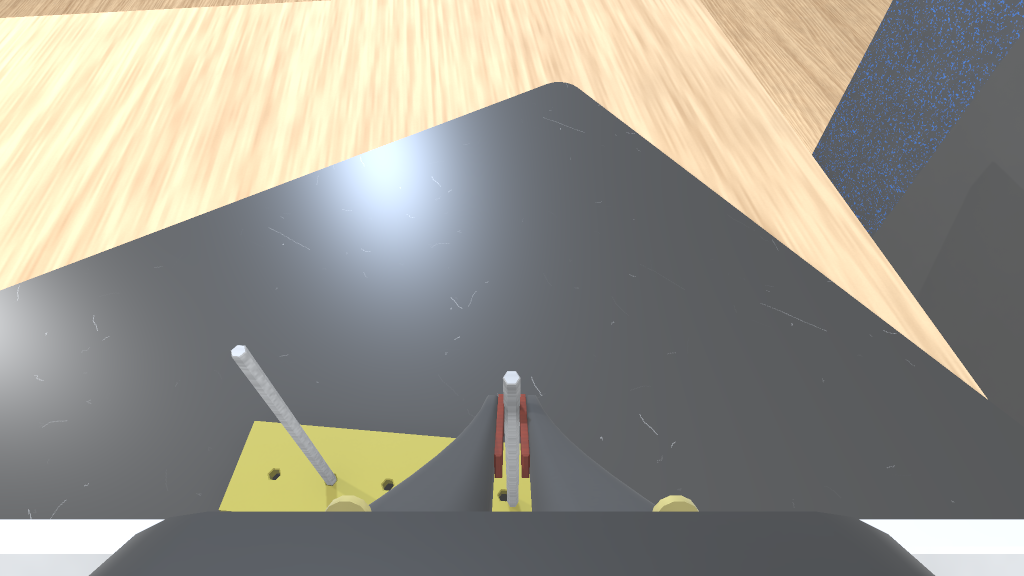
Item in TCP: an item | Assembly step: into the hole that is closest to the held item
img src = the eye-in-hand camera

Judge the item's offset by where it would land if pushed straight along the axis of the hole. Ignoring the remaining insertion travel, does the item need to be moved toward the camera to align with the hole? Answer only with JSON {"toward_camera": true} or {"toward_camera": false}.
{"toward_camera": false}
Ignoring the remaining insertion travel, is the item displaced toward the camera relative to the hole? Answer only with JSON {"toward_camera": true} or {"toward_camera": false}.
{"toward_camera": true}
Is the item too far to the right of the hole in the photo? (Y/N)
Y
